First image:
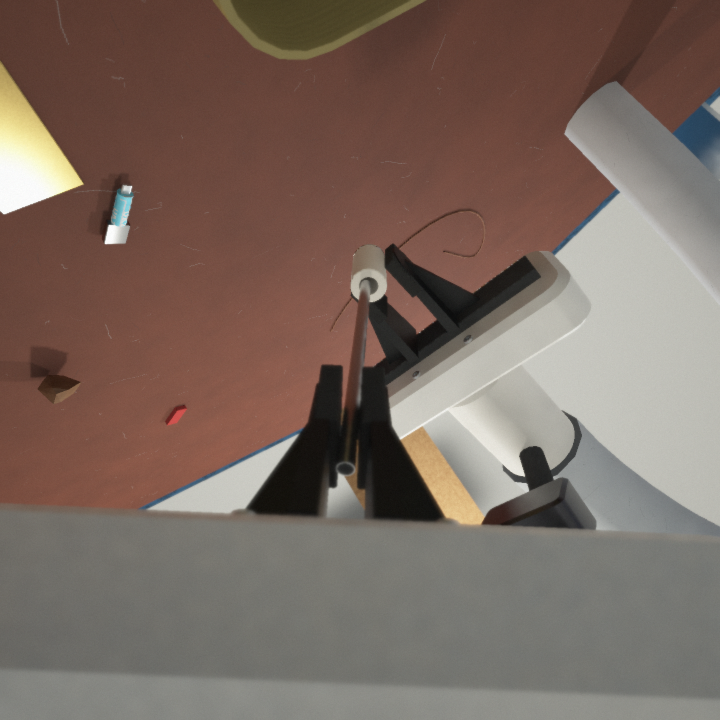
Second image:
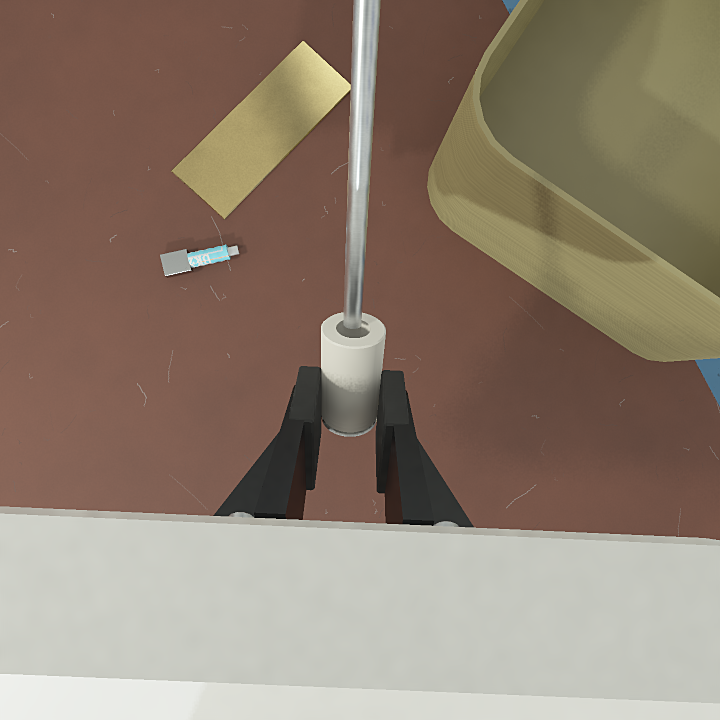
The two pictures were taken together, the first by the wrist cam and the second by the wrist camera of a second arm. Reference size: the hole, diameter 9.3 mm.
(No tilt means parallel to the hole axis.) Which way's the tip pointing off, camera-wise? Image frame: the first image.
Away from the camera.
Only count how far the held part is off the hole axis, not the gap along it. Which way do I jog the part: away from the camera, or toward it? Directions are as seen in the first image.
away
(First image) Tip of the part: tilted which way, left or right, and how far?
2° to the right
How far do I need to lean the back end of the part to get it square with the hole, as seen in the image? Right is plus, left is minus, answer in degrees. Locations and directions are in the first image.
2°
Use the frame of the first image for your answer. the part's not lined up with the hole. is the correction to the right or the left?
to the right
